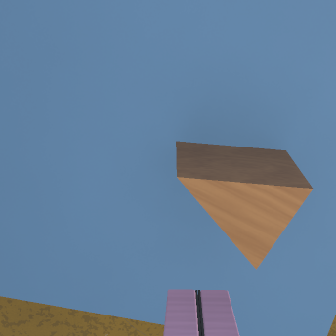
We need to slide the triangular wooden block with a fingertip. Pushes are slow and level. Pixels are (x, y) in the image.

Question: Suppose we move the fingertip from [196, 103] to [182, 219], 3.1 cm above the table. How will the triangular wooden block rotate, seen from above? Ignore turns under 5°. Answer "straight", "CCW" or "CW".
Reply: CCW
